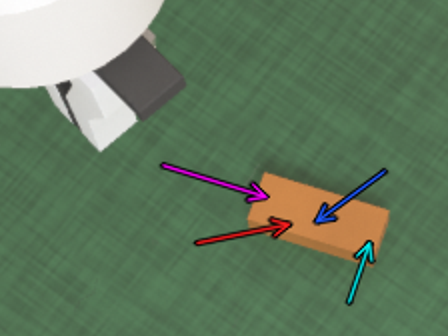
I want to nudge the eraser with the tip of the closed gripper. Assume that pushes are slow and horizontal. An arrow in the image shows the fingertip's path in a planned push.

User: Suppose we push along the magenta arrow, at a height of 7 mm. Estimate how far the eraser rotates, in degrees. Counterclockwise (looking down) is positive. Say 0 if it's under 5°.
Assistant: 0
